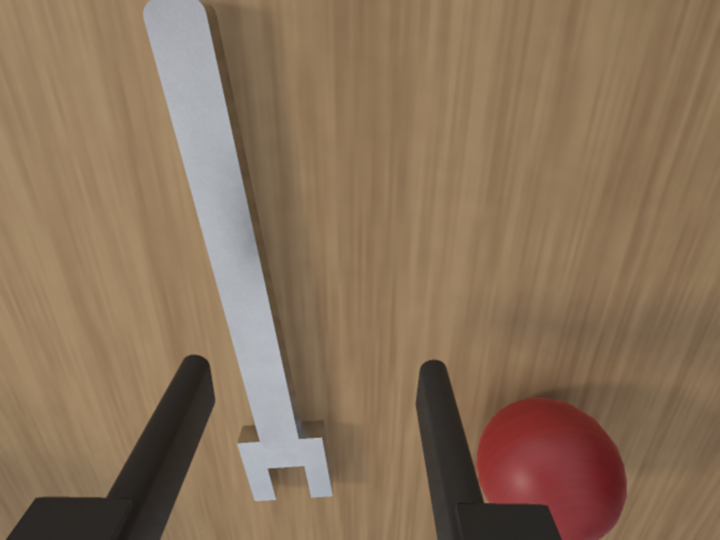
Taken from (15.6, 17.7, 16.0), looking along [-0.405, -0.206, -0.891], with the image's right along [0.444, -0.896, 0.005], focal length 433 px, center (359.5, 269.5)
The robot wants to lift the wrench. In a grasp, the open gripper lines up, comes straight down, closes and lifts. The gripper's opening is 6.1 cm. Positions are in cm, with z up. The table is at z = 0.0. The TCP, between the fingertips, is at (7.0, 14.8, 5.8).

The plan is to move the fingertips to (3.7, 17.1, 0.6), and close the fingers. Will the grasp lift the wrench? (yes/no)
yes
